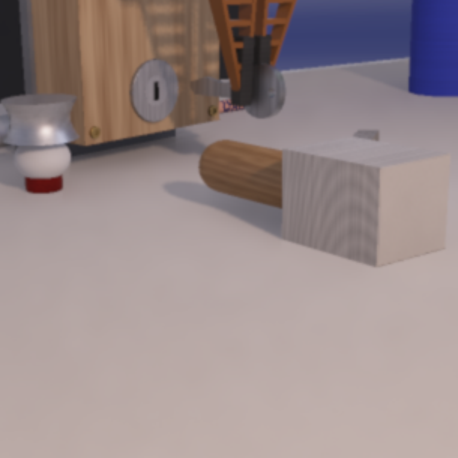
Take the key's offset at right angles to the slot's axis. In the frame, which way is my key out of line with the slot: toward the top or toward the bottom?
top
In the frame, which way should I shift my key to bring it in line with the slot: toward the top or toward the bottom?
bottom
